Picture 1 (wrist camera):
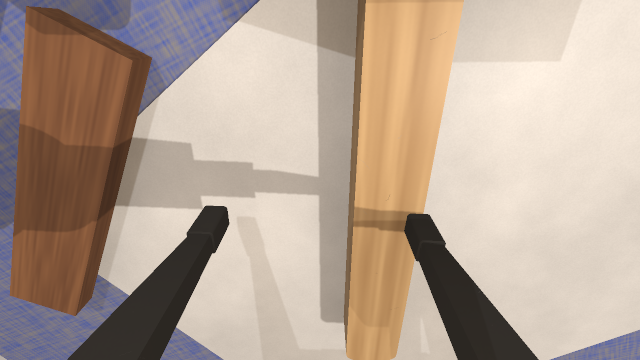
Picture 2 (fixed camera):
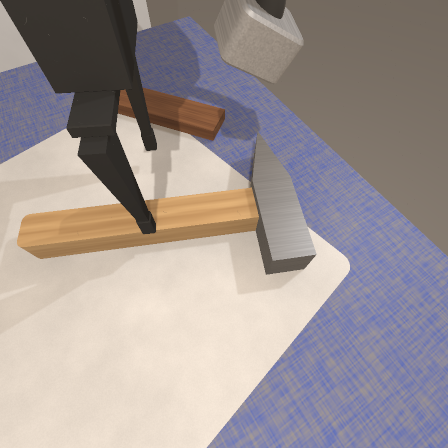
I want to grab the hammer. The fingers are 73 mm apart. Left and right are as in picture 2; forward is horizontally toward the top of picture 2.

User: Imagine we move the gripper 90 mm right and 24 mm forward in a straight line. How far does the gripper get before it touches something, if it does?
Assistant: About 79 mm
